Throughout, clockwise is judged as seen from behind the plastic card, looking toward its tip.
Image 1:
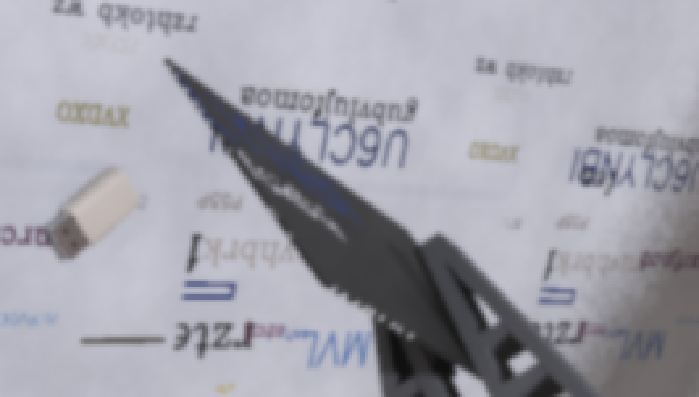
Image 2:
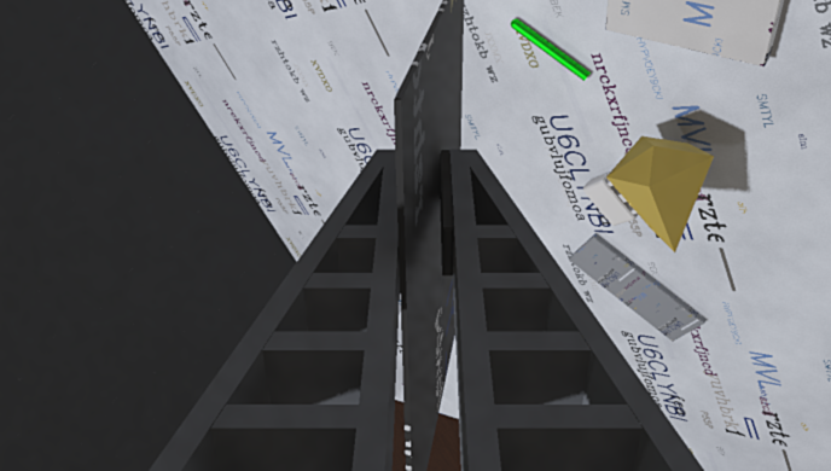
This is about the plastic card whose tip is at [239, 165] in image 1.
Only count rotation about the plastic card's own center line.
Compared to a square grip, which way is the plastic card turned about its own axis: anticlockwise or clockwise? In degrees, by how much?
Clockwise, 10°
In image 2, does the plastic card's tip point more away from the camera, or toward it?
Away
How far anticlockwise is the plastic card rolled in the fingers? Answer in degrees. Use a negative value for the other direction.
-10
